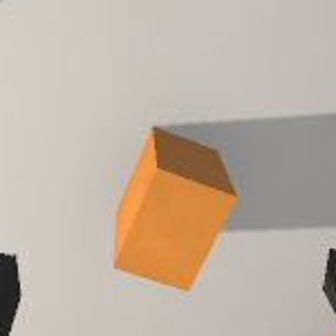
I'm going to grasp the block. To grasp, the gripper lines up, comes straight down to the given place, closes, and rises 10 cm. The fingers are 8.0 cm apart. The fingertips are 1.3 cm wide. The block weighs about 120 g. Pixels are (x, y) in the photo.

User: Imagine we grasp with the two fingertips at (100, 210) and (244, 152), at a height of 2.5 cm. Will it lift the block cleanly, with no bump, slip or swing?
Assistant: Yes
